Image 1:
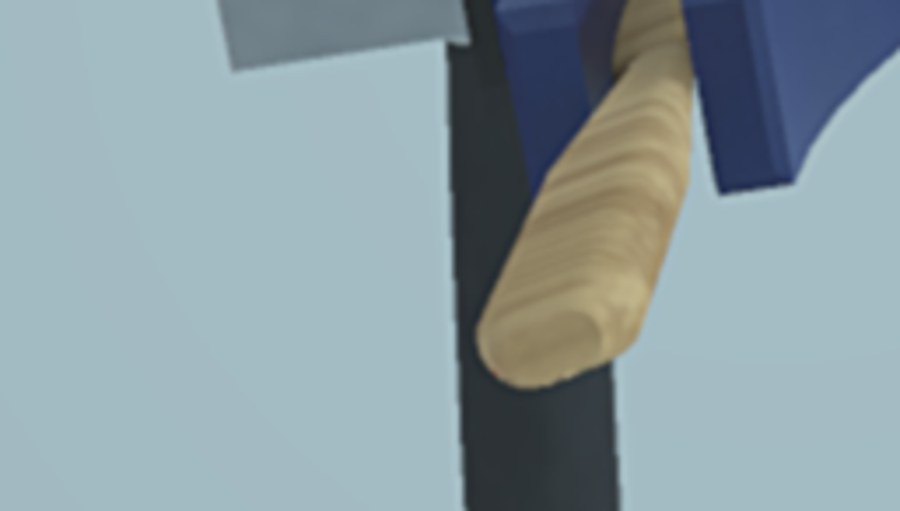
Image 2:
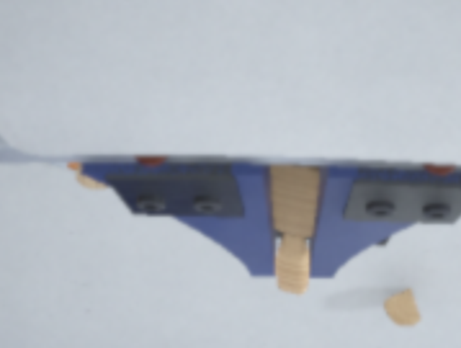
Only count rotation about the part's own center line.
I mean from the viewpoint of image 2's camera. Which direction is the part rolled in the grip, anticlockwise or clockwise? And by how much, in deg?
13° clockwise
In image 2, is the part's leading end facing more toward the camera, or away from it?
Away
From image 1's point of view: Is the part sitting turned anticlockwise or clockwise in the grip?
Anticlockwise
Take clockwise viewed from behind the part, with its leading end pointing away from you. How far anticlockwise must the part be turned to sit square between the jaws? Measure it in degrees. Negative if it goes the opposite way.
13
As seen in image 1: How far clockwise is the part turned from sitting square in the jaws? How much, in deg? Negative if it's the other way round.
-13
